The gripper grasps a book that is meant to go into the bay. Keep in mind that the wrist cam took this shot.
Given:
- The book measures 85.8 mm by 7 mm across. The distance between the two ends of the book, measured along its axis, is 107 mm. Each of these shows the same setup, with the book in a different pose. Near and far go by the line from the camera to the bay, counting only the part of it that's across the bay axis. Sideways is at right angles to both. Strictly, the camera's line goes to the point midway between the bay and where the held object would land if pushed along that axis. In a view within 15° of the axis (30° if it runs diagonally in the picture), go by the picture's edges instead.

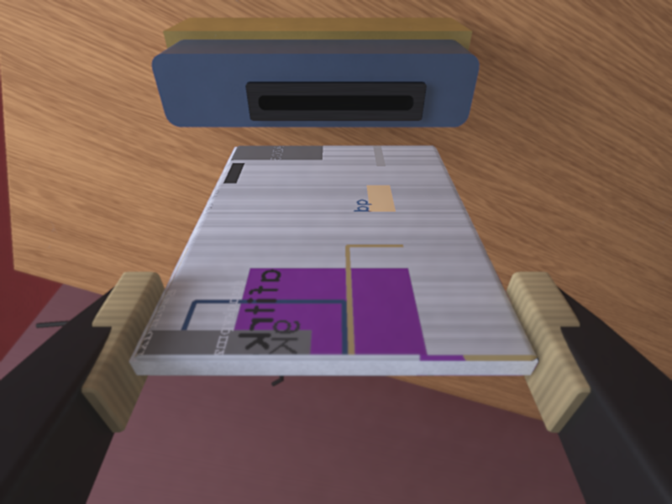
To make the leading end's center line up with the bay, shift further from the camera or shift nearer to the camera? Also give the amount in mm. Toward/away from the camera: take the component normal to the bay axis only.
0.0 mm
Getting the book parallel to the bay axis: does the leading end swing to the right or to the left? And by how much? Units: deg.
0.0°
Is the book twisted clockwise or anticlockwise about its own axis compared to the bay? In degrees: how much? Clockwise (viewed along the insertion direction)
0.0°
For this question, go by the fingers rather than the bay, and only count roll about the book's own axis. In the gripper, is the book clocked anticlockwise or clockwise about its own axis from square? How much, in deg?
0.0°

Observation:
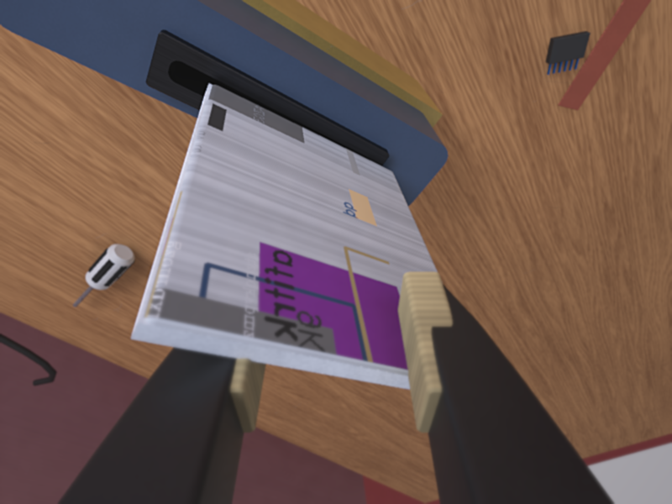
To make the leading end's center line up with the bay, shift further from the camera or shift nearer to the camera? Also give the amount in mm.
nearer, 5.8 mm
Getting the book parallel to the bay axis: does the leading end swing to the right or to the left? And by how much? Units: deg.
right, 2.0°
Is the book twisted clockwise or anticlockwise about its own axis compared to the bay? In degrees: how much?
anticlockwise, 0.1°
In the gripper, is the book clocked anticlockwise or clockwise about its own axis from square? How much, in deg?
clockwise, 30.9°

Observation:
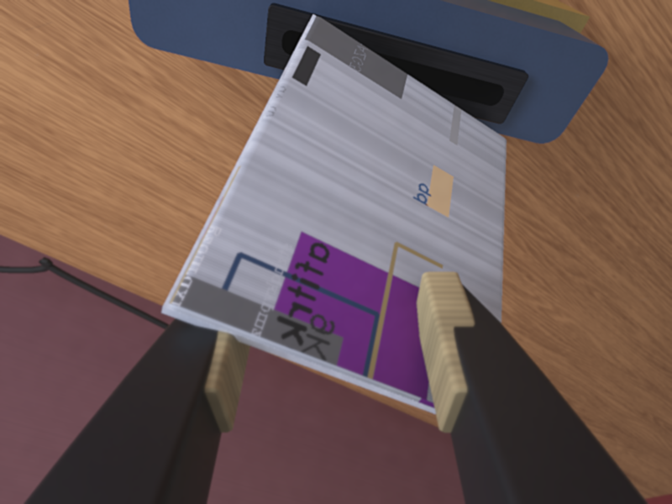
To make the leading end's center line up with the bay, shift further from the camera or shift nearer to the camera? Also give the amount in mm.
nearer, 5.3 mm
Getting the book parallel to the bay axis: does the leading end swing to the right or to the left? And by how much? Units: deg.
left, 16.4°
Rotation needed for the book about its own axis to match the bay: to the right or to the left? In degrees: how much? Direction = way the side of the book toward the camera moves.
left, 15.9°
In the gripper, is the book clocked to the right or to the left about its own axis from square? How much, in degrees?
right, 26.2°

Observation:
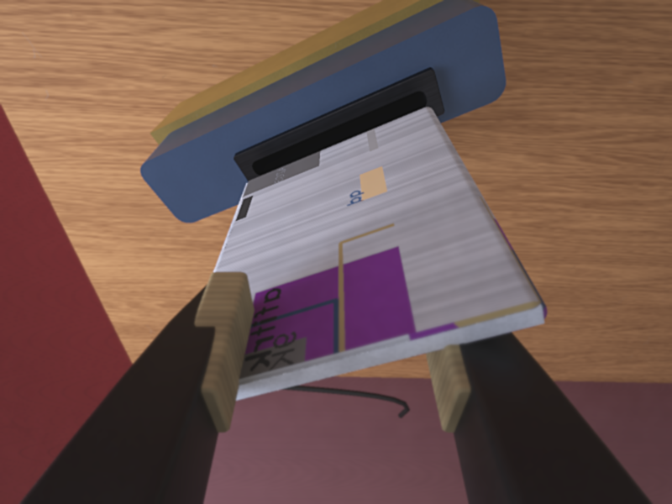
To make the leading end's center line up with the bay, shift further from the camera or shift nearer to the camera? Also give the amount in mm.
0.0 mm
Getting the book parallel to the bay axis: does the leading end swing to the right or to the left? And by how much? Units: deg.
left, 0.1°
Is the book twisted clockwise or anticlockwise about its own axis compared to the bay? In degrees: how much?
0.0°
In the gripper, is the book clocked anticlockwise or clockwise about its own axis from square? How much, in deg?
anticlockwise, 23.6°
